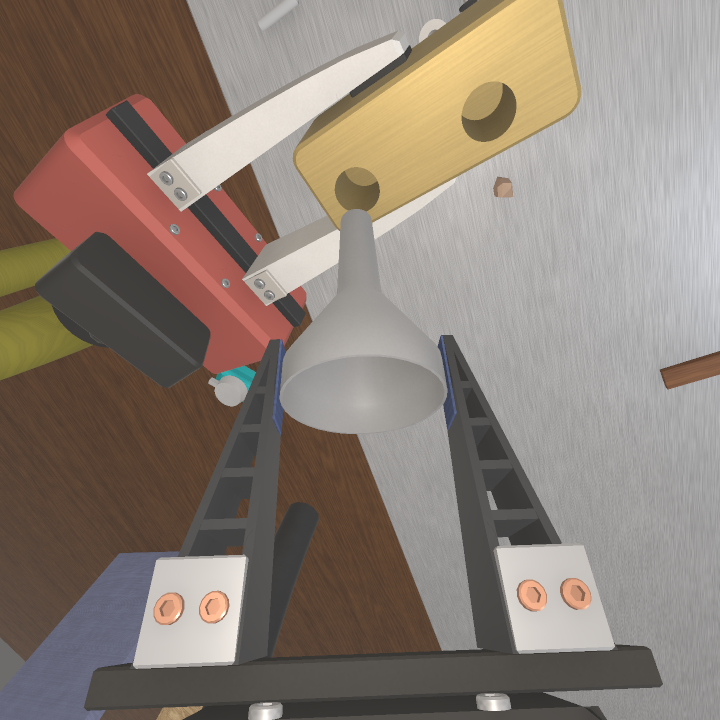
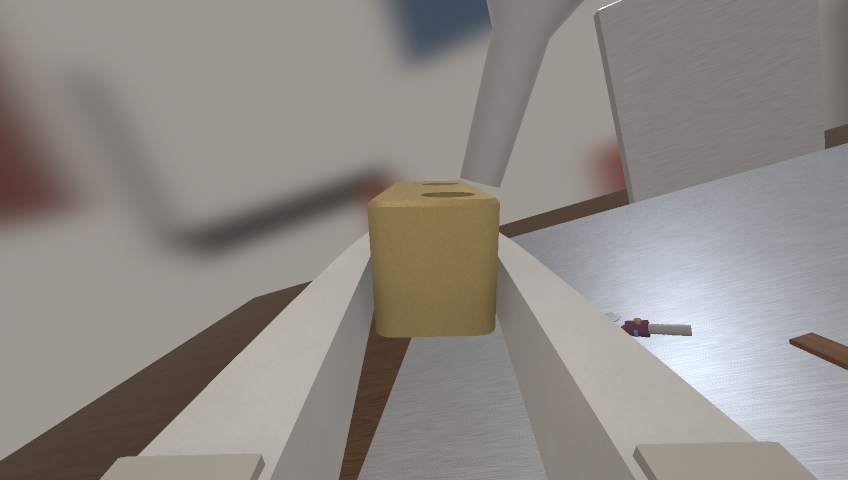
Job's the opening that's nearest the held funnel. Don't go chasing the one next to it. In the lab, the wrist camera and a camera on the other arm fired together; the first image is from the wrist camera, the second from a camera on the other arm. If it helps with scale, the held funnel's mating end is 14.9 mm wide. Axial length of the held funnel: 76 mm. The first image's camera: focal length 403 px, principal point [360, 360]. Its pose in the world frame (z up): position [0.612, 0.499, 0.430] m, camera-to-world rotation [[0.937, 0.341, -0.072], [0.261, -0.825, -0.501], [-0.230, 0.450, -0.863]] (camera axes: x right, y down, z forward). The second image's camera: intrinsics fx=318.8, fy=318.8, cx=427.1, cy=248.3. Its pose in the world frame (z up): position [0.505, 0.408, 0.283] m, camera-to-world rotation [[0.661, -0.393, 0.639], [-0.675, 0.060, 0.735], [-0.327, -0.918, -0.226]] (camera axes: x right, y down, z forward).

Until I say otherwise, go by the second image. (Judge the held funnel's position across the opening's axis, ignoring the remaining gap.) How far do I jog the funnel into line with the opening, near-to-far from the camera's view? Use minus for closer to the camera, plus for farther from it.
+4.4 mm

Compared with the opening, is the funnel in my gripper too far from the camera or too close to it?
It's too close to the camera.

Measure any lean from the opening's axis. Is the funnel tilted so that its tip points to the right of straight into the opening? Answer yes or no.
no
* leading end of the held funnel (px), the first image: [356, 222]
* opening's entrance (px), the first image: [357, 190]
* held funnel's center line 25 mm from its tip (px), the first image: [358, 268]
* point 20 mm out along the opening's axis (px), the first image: [351, 214]
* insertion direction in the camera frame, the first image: [0.10, -0.69, 0.72]
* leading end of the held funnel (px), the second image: [479, 182]
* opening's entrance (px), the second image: [447, 194]
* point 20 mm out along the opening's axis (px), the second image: [447, 125]
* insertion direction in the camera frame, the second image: [0.02, 0.96, 0.26]
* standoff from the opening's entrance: 3.7 mm
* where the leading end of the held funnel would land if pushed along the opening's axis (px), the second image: [479, 195]
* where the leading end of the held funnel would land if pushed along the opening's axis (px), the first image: [357, 218]
